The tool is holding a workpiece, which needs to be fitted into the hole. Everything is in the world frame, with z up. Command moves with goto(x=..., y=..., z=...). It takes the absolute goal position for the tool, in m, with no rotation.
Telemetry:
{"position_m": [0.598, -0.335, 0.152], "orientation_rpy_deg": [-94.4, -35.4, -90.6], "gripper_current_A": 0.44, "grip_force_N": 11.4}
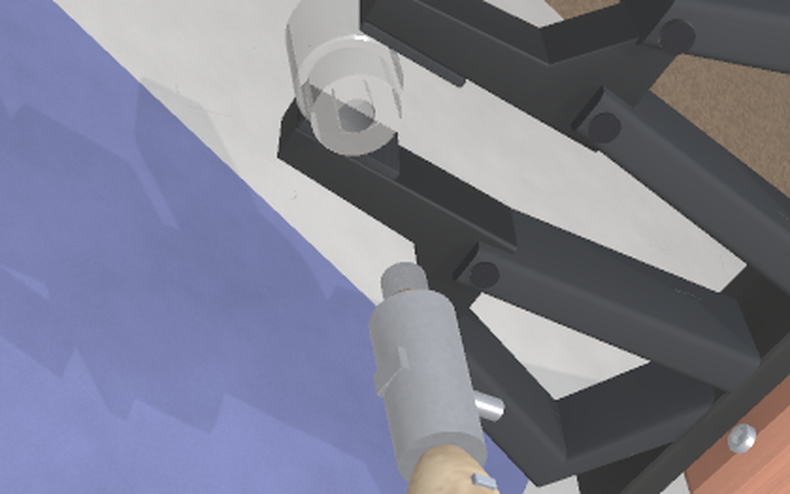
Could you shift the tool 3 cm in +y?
goto(x=0.598, y=-0.305, z=0.152)
